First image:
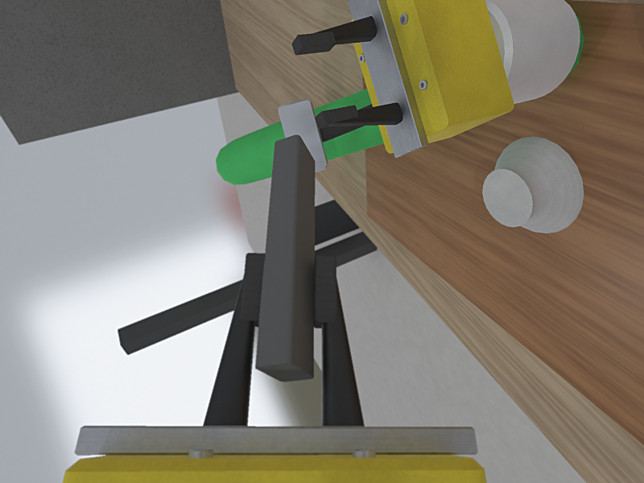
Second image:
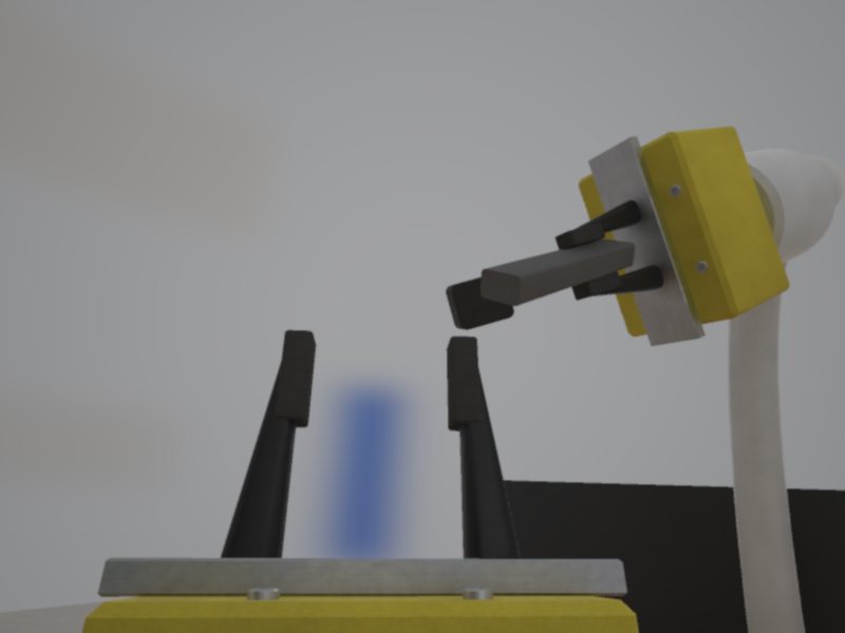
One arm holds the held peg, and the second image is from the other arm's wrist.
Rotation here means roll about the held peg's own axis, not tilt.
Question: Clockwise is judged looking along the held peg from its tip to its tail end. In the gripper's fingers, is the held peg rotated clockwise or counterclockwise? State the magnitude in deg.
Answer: 27° clockwise

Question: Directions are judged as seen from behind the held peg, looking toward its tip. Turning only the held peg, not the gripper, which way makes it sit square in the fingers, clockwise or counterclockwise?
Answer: Clockwise

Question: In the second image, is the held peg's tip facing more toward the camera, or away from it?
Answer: Toward

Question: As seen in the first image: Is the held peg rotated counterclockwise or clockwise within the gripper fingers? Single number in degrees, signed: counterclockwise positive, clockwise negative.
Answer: 27

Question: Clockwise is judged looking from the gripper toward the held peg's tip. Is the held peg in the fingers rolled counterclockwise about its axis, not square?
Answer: Yes
